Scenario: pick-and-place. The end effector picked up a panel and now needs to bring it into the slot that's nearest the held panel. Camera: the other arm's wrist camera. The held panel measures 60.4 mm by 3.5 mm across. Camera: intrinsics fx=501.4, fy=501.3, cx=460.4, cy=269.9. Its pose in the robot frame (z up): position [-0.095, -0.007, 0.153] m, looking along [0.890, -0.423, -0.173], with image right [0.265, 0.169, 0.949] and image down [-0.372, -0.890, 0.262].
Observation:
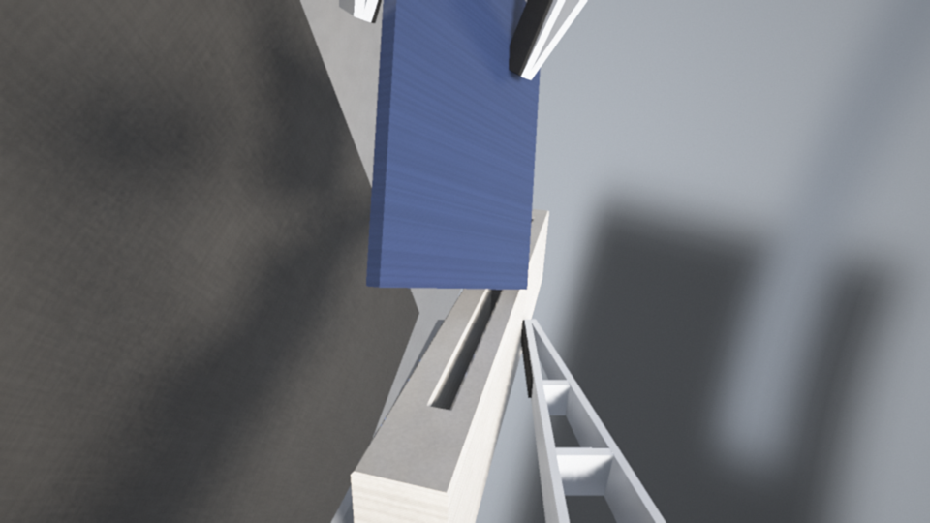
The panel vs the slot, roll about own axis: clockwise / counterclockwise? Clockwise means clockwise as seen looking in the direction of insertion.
Clockwise

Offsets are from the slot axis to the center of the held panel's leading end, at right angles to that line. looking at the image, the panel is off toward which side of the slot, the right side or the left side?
the left side

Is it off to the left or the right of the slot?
left

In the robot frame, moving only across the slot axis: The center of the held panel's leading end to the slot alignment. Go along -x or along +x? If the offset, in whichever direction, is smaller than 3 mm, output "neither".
neither

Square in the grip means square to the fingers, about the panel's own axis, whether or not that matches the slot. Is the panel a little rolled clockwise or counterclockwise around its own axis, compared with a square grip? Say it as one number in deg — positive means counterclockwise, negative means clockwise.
15

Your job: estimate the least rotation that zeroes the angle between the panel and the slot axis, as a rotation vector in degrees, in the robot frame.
[5, 3, 23]

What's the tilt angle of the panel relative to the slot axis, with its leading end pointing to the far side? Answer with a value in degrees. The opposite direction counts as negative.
-24

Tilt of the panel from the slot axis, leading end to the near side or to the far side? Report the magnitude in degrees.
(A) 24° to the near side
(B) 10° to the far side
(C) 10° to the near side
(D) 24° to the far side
A

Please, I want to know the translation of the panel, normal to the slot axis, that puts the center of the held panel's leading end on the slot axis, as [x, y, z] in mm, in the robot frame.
[0.2, 0.5, 3.5]

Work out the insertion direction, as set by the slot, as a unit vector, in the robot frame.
[0.00, -0.99, 0.14]

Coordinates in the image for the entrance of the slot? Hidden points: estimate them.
[475, 329]

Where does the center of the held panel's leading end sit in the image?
[462, 288]

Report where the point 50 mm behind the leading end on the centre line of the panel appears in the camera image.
[475, 78]

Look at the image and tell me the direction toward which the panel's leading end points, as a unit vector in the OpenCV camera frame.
[-0.06, 1.00, -0.01]

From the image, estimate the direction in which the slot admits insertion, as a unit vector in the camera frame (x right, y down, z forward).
[-0.03, 0.92, 0.39]

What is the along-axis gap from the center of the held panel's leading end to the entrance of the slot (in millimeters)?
10.7 mm

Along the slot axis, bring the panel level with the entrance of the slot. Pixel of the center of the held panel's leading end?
[461, 327]

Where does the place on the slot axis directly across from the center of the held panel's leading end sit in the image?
[477, 290]

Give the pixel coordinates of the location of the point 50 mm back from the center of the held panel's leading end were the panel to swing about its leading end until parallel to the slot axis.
[471, 60]
